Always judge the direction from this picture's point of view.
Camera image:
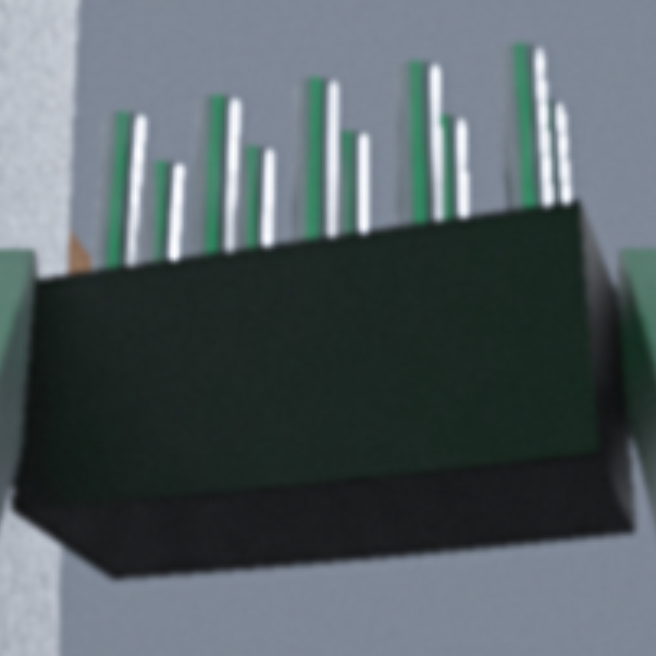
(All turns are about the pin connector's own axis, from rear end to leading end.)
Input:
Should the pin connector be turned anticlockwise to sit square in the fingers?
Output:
No

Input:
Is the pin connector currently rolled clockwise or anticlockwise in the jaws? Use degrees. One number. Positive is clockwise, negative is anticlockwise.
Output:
-18
